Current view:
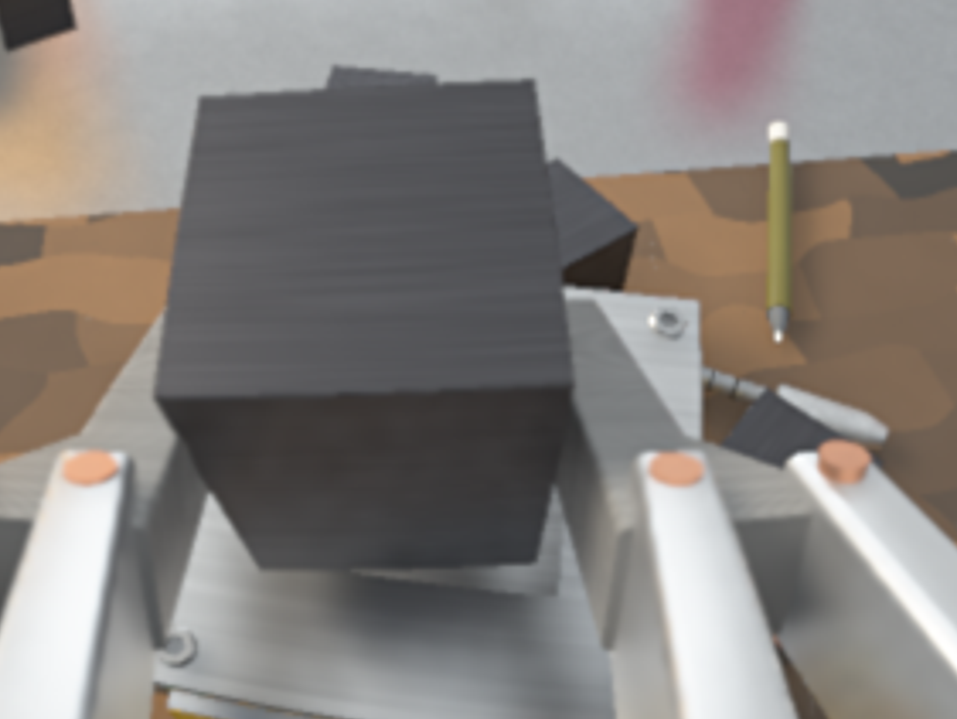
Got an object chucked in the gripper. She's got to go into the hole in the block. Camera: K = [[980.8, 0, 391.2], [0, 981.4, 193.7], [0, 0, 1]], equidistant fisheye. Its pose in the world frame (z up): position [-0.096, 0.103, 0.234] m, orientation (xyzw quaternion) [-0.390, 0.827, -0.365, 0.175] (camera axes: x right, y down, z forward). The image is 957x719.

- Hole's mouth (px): (440, 460)
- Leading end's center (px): (396, 446)
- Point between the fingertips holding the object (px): (383, 350)
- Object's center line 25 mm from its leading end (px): (382, 356)
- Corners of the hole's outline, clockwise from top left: (337, 336), (576, 363), (557, 597), (288, 561)
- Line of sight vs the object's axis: 24°
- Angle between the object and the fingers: 55°
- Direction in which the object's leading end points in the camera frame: [0.07, 0.62, 0.78]
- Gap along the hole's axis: 6.6 mm
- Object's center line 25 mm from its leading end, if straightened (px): (391, 353)
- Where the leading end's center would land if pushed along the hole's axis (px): (397, 465)

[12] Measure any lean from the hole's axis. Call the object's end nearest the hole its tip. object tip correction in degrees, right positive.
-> -2

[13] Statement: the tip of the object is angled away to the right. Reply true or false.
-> true

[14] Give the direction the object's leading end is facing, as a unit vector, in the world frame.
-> [0.08, -0.15, -0.99]

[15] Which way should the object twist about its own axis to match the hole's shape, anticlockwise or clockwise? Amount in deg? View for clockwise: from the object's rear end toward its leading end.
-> 9° clockwise

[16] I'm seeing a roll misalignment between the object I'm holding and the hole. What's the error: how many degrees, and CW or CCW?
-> 9° CCW

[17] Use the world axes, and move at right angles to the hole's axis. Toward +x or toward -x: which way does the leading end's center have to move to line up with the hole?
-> -x

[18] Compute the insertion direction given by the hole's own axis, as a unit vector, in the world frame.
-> [0.10, -0.11, -0.99]

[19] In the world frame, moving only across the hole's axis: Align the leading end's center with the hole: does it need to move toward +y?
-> No

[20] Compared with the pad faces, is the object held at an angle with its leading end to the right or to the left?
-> Right

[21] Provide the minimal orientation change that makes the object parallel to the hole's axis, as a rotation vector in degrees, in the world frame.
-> [2, -1, 0]

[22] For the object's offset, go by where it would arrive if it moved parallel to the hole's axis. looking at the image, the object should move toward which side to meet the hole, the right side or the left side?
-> the right side

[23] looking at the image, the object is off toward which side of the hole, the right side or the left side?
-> the left side
